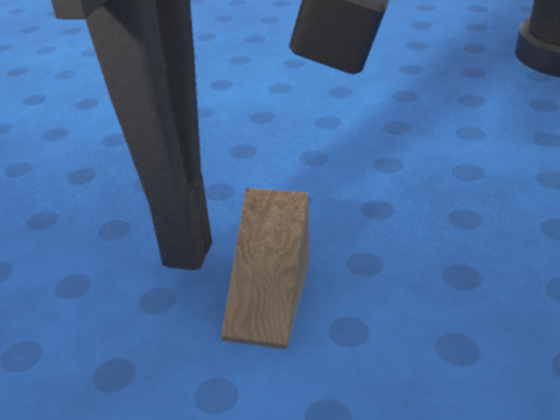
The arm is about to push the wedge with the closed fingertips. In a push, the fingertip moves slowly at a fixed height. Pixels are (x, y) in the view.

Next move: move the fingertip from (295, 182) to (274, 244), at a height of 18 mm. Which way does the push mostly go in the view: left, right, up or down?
down

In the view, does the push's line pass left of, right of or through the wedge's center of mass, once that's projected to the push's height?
Through it

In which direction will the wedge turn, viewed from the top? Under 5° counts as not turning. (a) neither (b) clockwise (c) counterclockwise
a
